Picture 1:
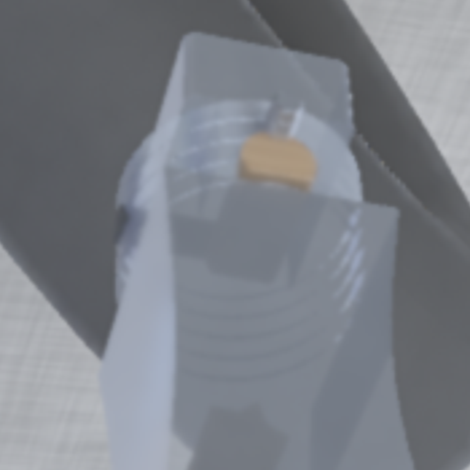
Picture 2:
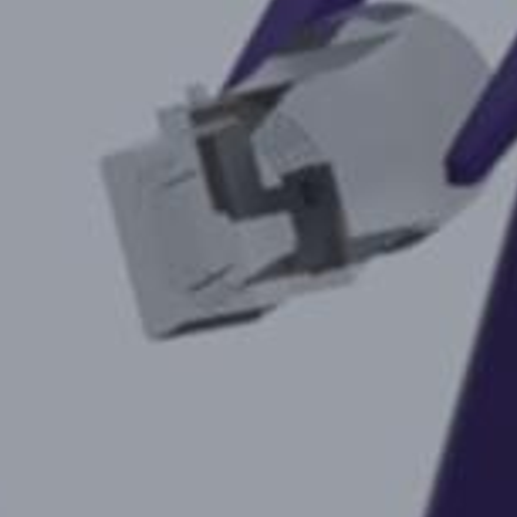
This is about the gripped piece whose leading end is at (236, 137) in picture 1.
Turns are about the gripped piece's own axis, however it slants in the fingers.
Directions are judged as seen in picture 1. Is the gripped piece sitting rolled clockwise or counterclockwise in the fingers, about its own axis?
clockwise

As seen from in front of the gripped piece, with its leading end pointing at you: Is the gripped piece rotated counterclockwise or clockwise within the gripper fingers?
counterclockwise

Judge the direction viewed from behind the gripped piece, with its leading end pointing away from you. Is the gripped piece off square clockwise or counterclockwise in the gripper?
clockwise

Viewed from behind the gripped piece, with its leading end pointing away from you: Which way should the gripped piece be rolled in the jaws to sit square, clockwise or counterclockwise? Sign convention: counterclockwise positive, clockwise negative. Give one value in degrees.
16
